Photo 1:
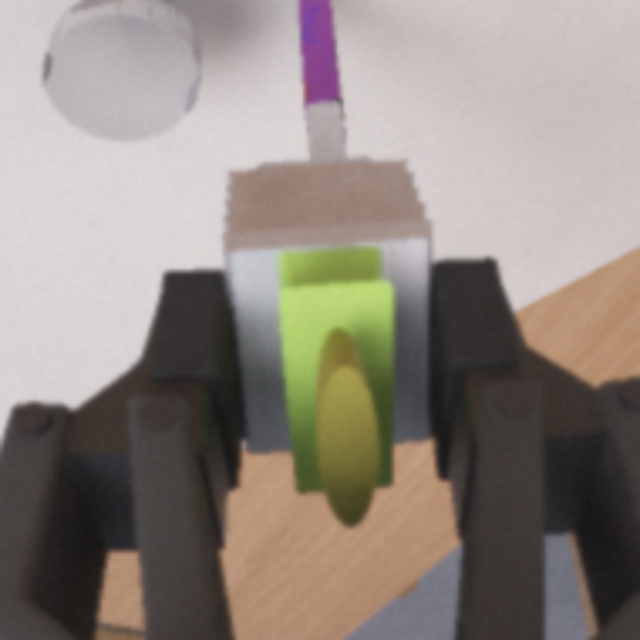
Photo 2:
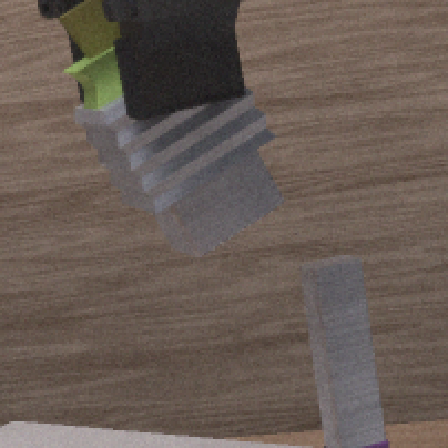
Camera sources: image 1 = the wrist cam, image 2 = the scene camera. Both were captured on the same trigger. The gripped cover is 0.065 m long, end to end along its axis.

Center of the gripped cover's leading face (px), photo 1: (317, 228)
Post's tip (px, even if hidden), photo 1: (338, 269)
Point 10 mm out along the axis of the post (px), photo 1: (341, 306)
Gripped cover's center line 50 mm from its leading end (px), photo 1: (338, 383)
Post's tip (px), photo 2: (330, 262)
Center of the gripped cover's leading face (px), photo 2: (227, 225)
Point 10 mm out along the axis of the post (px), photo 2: (324, 223)
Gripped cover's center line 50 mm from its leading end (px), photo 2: (128, 48)
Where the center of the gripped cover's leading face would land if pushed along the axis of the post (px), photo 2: (236, 286)
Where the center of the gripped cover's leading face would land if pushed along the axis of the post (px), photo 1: (314, 170)

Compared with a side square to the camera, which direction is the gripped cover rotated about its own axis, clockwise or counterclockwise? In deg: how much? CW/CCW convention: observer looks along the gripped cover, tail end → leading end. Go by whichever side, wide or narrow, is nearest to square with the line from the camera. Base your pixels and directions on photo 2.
Counterclockwise, 16 degrees

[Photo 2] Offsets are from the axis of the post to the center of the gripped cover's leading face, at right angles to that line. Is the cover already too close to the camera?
Yes

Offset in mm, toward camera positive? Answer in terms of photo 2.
14 mm

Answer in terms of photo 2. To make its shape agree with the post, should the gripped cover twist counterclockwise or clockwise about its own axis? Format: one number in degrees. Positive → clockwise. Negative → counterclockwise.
-4

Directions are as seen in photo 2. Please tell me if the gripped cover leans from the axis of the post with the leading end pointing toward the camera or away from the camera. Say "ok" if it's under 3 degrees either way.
Away

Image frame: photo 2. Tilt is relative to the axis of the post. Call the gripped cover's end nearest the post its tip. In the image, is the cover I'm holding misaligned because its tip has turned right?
Yes
